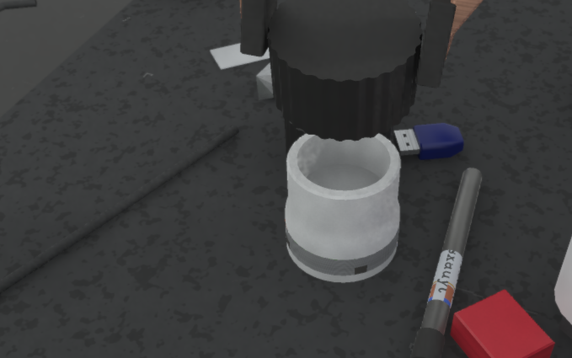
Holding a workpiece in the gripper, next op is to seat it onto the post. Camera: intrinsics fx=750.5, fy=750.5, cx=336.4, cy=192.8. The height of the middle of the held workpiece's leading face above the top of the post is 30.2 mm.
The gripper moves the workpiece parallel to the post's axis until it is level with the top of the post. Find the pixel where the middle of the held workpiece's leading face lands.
(343, 157)
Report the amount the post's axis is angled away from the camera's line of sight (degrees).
49°
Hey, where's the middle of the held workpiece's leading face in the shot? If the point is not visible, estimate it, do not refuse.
(344, 88)
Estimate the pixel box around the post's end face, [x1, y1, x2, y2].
[289, 124, 398, 196]
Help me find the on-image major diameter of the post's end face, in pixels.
109 px
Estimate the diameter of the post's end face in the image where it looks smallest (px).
71 px
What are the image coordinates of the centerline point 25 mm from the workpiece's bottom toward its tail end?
(344, 28)
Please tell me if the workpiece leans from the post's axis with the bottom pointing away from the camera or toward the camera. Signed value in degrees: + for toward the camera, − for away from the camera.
-8
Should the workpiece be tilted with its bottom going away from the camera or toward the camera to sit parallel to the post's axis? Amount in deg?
Toward, 8°
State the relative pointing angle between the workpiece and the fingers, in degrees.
17°
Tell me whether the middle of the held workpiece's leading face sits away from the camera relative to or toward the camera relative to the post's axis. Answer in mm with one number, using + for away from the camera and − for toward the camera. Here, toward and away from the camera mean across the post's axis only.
+0.3
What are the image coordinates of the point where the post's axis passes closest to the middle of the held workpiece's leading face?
(345, 89)
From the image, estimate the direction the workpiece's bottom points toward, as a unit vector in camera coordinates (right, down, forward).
[0.00, 0.62, 0.78]
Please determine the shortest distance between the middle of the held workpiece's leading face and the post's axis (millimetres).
0.4 mm
